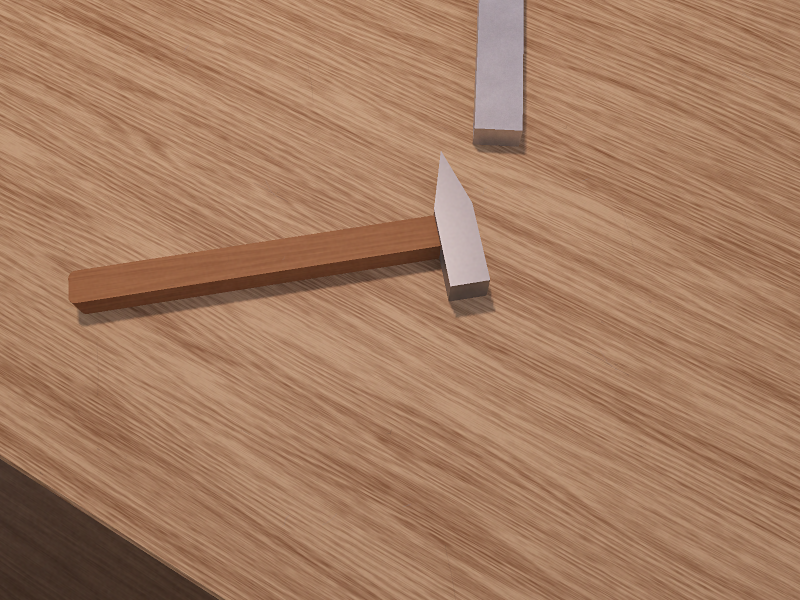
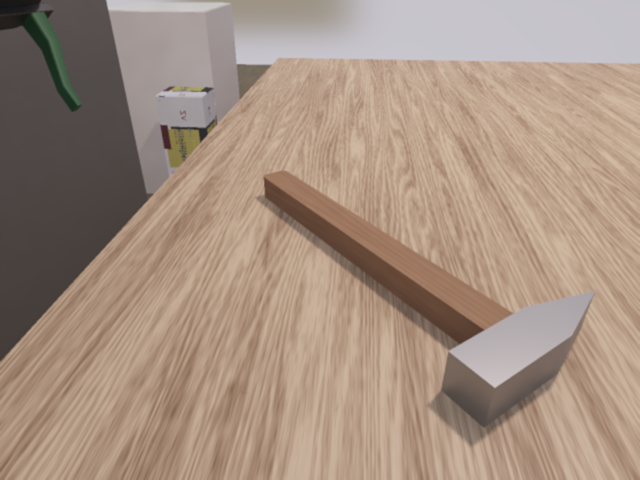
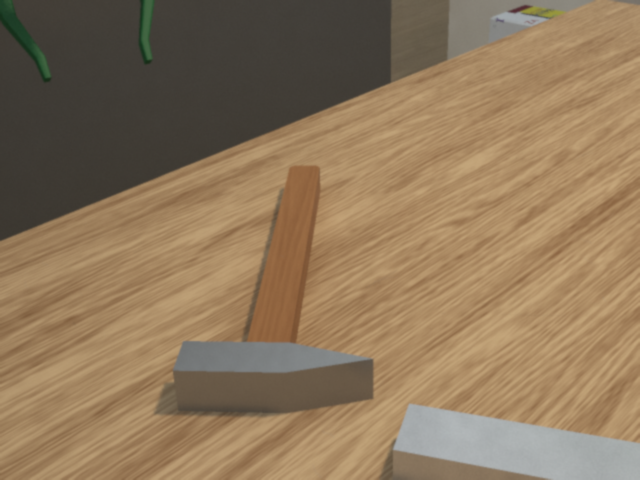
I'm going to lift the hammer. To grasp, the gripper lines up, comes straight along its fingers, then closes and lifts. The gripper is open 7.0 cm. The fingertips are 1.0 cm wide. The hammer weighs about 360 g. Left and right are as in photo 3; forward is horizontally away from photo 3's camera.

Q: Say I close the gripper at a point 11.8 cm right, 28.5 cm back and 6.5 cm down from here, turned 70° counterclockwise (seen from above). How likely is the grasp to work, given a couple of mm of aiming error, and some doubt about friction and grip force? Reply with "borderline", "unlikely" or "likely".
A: likely
